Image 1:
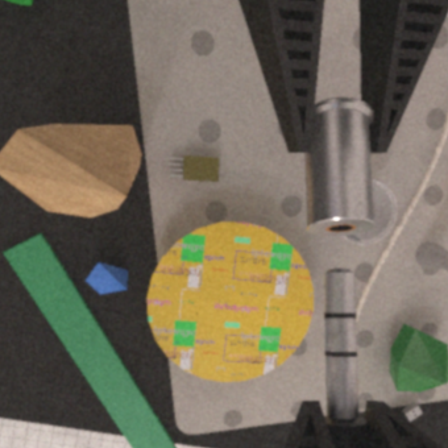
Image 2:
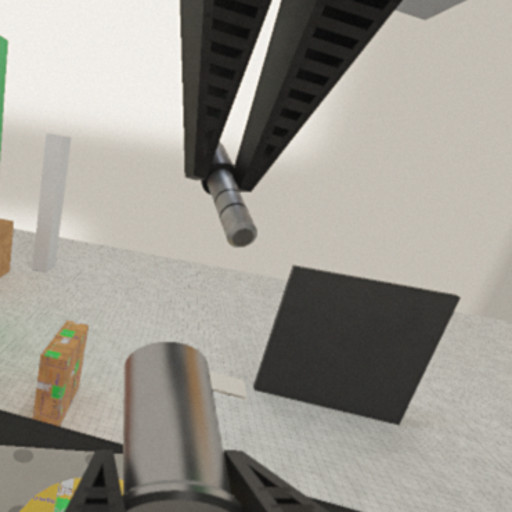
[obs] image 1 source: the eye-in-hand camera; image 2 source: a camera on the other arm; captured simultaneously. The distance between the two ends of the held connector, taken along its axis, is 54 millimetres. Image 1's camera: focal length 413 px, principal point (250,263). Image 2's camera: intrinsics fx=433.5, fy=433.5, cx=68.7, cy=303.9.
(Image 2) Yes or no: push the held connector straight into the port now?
No. Swing the held connector's tail end 2.8° towards the camera, pivoting on its tip. Shift the held connector 21.4 mm left and 19.5 mm away from the camera. Then guide it straight in.
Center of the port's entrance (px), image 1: (340,228)
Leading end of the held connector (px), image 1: (338,269)
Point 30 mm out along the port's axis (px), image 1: (346,336)
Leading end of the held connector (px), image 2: (242,237)
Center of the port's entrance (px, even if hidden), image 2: (165,368)
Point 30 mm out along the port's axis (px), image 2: (157,284)
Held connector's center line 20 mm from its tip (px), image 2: (226,196)
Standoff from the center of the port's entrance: 16.3 mm
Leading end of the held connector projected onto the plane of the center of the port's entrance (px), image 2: (260,286)
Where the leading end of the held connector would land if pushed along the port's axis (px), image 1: (335,194)
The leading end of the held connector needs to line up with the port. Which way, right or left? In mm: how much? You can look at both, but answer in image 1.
0.9 mm right
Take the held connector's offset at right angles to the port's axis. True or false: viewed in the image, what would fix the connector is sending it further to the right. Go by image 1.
True
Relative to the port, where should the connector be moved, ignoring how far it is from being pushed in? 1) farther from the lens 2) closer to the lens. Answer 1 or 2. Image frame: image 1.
1
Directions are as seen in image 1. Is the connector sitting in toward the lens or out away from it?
in
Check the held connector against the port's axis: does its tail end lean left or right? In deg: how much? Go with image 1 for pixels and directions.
1.5° left
